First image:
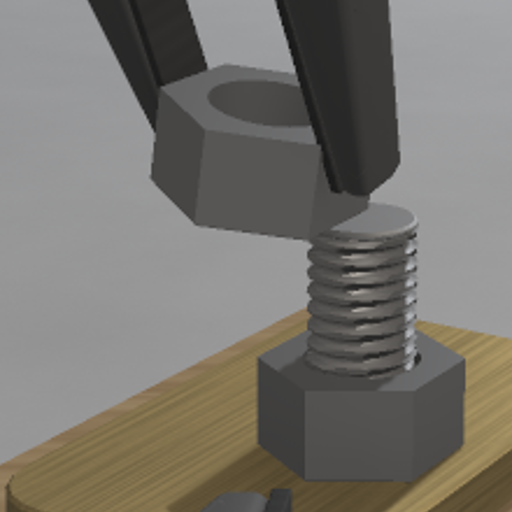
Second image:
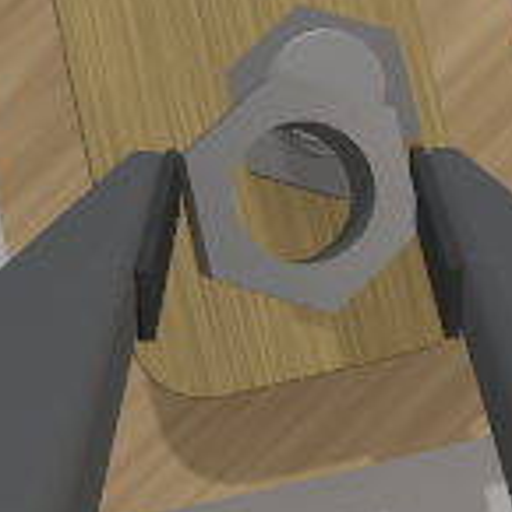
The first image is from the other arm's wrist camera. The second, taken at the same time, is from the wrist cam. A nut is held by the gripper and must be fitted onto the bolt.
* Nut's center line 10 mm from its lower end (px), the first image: (268, 128)
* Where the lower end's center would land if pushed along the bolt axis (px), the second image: (285, 196)

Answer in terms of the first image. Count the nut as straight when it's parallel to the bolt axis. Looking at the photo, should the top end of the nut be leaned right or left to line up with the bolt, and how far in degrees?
Left, 7°

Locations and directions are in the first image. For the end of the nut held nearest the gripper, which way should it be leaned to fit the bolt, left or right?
left

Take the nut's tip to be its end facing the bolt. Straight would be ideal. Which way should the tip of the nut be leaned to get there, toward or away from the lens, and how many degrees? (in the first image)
Toward the lens, 7°

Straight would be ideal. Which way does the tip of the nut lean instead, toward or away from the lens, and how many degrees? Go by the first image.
Away from the lens, 7°
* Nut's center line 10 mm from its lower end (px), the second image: (299, 193)
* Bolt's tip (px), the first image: (362, 217)

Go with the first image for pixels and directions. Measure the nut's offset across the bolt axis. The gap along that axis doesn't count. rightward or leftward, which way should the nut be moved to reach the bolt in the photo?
rightward

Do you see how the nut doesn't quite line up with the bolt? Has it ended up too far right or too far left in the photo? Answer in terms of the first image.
It's ended up too far left.
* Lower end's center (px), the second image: (285, 195)
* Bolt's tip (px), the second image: (326, 86)

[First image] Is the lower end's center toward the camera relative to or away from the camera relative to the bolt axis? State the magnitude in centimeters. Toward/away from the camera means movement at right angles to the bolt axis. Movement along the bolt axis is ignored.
Toward, 0.61 cm
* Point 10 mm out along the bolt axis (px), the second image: (329, 79)
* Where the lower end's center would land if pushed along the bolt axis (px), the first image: (259, 230)
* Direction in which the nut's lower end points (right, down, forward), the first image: [-0.17, 0.92, 0.36]
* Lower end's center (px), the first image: (259, 196)
